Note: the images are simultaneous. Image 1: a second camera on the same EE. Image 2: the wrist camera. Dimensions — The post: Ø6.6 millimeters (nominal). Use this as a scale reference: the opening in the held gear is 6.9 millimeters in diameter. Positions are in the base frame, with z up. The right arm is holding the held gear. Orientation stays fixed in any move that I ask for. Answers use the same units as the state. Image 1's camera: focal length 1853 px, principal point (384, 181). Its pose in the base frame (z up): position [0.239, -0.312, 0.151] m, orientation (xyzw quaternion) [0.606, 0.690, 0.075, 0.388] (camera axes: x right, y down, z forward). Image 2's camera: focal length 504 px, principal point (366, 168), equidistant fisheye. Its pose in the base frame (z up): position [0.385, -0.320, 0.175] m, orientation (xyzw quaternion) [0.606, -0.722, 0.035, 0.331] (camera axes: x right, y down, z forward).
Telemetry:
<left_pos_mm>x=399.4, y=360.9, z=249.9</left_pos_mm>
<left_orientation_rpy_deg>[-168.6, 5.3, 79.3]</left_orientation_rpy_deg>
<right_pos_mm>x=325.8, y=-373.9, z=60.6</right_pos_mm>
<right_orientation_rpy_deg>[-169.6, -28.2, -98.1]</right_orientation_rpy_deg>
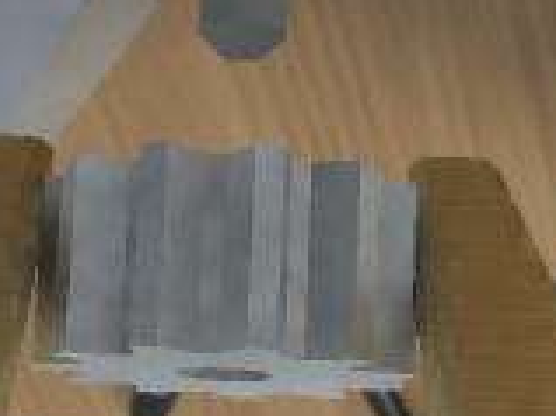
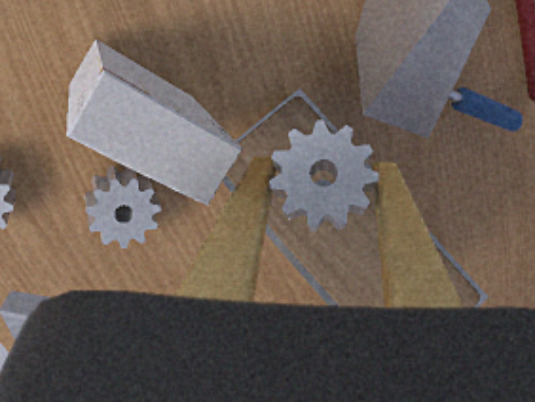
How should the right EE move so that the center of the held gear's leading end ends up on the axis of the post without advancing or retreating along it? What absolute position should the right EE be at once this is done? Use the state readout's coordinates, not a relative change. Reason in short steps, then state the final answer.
Now at x=325.8, y=-373.9, z=60.6
Move by x=-0.1, y=0.0, z=0.0
x: 325.8 - 0.1 = 325.7
y: -373.9 + 0.0 = -373.9
z: 60.6 + 0.0 = 60.6
Final answer: x=325.7, y=-373.9, z=60.6

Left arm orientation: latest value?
[-168.6, 5.3, 79.3]
